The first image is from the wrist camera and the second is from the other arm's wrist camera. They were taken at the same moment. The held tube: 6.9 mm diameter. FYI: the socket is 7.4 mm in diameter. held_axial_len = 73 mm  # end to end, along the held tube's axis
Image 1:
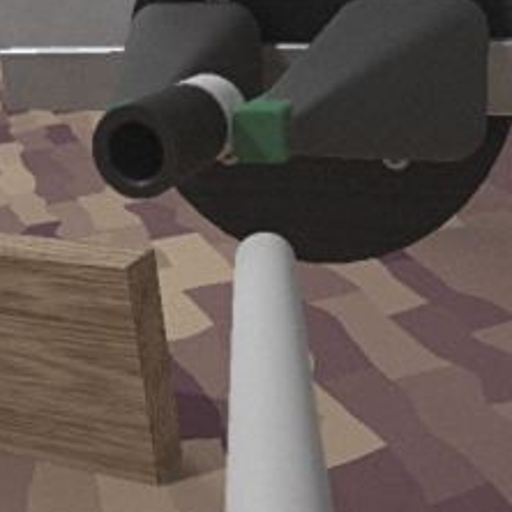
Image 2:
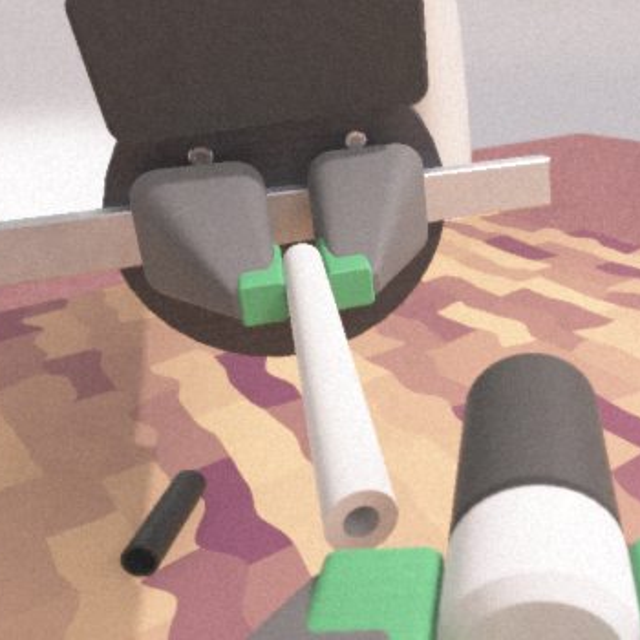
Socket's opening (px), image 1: (134, 153)
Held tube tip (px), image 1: (264, 261)
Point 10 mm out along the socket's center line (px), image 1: (91, 174)
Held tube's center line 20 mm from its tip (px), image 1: (269, 335)
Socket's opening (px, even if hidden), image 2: (531, 412)
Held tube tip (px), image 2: (361, 522)
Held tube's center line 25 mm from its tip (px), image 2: (331, 388)
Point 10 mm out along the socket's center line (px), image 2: (529, 354)
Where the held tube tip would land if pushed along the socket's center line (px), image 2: (358, 532)
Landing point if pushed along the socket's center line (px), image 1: (268, 257)

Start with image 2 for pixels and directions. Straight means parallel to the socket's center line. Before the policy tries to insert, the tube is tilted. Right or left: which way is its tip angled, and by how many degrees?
Right, 20 degrees

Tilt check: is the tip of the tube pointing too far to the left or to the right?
right

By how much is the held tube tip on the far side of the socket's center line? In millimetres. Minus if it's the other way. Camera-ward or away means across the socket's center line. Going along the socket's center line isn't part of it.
14.9

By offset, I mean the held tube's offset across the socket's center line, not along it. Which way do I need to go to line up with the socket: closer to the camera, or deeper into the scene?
Closer to the camera.

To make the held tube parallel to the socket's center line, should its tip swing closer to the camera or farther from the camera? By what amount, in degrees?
4° farther

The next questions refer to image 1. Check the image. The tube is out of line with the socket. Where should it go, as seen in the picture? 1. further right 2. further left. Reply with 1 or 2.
2
